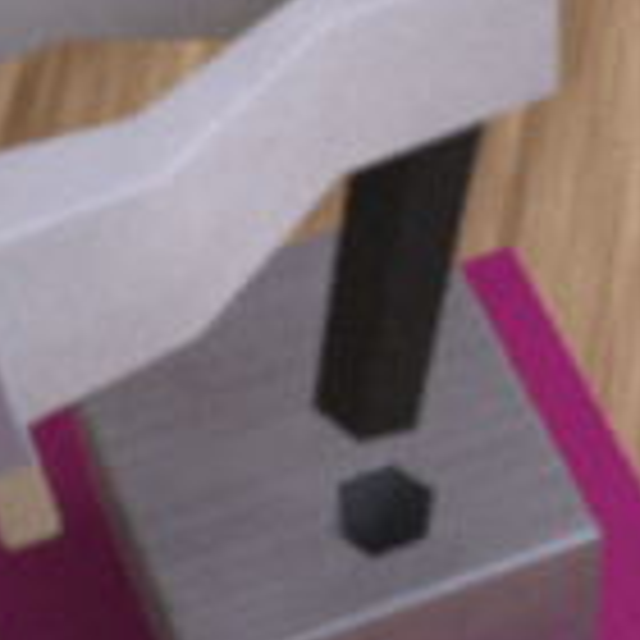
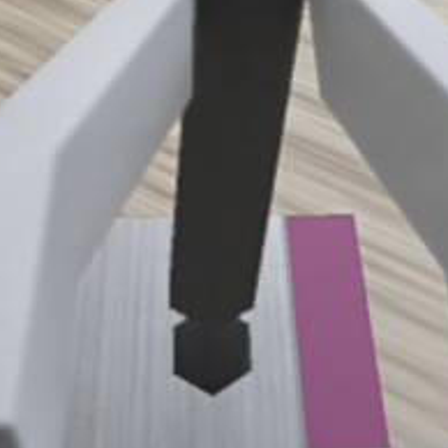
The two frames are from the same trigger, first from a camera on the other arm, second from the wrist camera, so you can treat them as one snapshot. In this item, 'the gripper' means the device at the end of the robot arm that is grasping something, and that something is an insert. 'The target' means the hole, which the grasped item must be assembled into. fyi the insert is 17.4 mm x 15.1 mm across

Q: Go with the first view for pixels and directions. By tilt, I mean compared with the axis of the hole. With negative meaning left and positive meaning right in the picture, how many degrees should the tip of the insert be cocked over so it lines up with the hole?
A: 11°

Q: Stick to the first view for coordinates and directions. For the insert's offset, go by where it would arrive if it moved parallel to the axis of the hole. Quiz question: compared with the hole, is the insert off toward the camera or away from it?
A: Away from it
